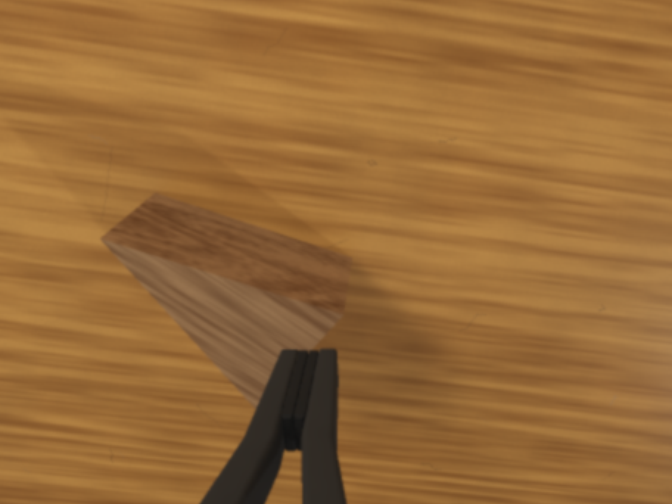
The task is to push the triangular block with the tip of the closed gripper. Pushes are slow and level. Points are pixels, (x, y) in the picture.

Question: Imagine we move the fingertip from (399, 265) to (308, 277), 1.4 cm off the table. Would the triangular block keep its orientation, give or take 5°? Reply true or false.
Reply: true
